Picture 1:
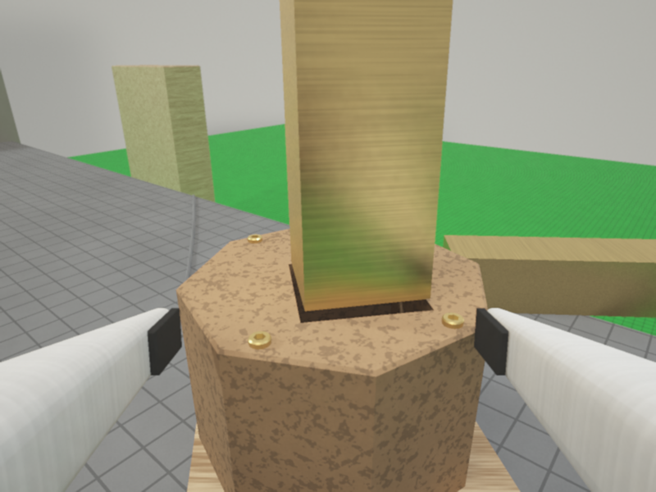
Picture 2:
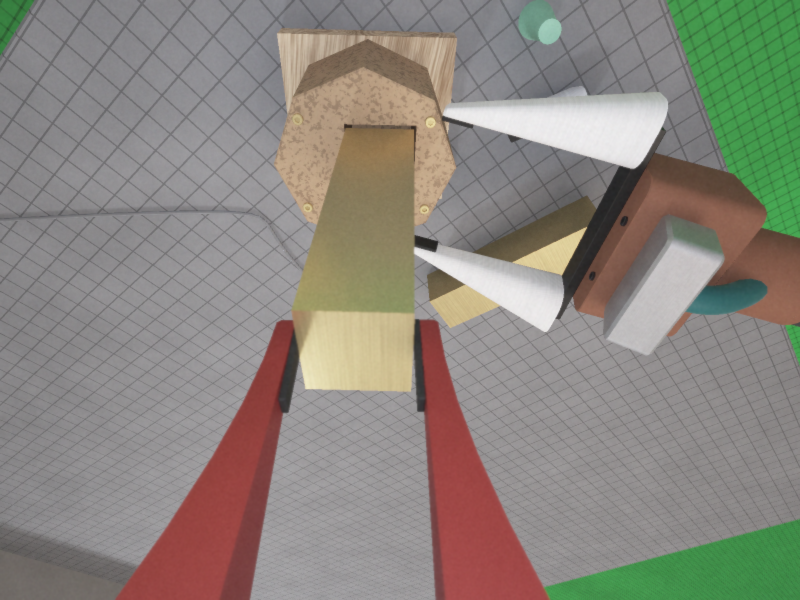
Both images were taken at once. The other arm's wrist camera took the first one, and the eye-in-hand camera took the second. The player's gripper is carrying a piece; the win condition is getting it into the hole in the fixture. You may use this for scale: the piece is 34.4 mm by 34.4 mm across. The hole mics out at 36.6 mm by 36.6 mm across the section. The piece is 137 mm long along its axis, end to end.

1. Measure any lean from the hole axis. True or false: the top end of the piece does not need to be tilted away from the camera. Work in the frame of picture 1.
True
